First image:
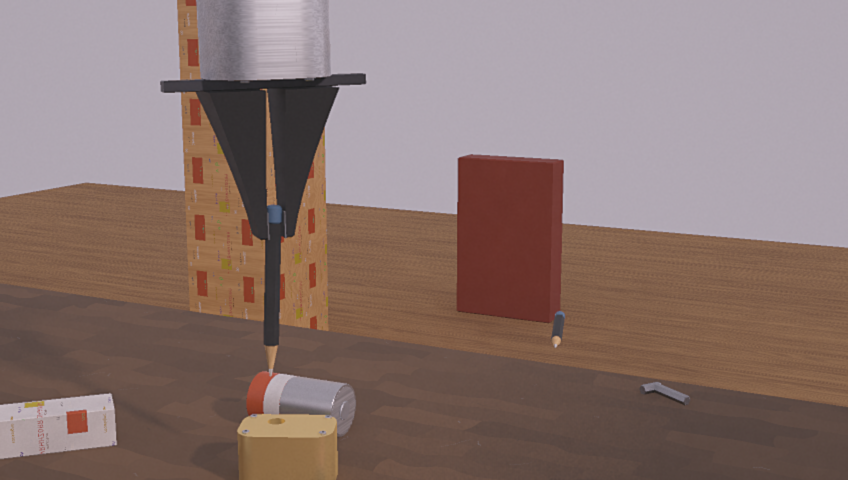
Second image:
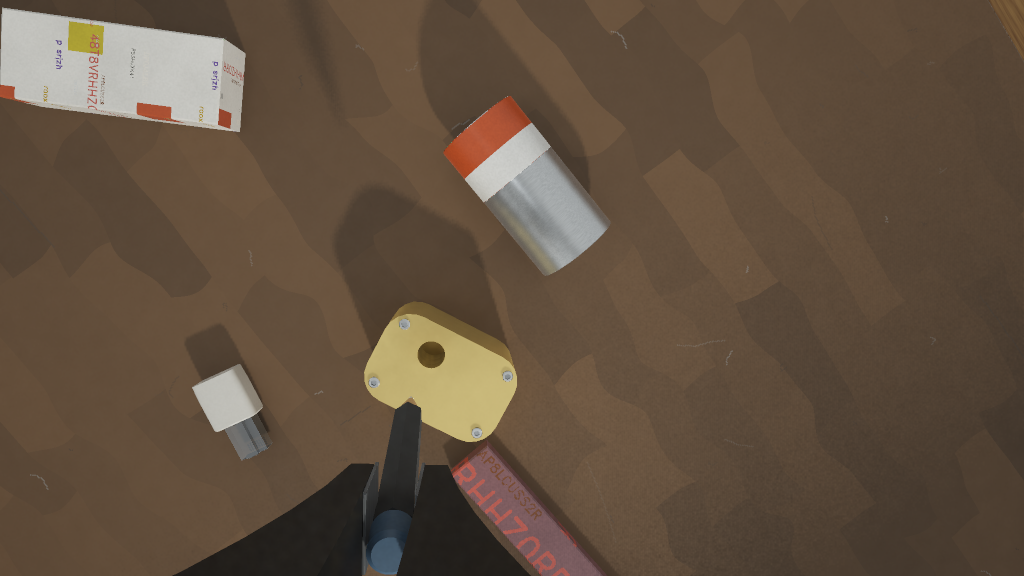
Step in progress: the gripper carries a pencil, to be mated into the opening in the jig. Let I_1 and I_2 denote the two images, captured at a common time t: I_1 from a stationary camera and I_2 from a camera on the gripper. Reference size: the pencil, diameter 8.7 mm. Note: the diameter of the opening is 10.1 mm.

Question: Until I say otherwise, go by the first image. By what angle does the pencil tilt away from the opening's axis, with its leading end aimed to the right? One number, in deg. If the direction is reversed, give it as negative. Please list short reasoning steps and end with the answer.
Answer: Leading end at (270, 376)
50 mm back along its center line: (272, 287)
If it were straight, that would be at (268, 288)
The difference has a component of 4.2 px to the right
At about 1.85 px/mm, that's 4.2 / 1.85 = 2.3 mm
Its back end leans asin(2.3 / 50) = 3° that way, so its leading end points to the left
Answer: -3
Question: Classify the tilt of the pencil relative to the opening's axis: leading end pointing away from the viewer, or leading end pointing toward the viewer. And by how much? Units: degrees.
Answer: 1° toward
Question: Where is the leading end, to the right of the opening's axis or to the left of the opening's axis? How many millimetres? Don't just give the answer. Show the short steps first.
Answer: Leading end at (270, 376), opening at (276, 421)
Gap along the axis ≈ 29.6 mm
Pushed straight in, it lands at (271, 426)
Its miss has a component of 4.5 px to the left
Scale that way ≈ 1.8 px/mm
Offset = 4.5 / 1.8 = 2.5 mm
Answer: 2.5 mm left
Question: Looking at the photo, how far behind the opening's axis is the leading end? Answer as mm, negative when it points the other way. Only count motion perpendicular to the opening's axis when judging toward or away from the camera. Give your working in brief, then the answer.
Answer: The first image: leading end at (270, 376), opening at (276, 421)
The second image: leading end at (411, 397), opening at (431, 354)
Let g be the gap along the axis, d the offset away from the first image's camera, and s the offset to the right in the first image
s ≈ -2.5 mm
In the first image it looks 24.8 mm out along the axis: 0.94 g + 0.35 d = 24.8
In the second image it looks 14.9 mm out along the axis: 0.23 g - 0.97 d + 0.06 s = 14.9
Solving: g = 29.6 mm, d = -8.5 mm
Answer: -8.5
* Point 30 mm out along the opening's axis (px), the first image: (275, 370)
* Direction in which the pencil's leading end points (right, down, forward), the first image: [-0.04, 0.98, 0.18]
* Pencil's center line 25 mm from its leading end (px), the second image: (407, 423)
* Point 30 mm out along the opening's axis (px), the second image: (426, 375)
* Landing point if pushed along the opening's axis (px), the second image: (417, 374)
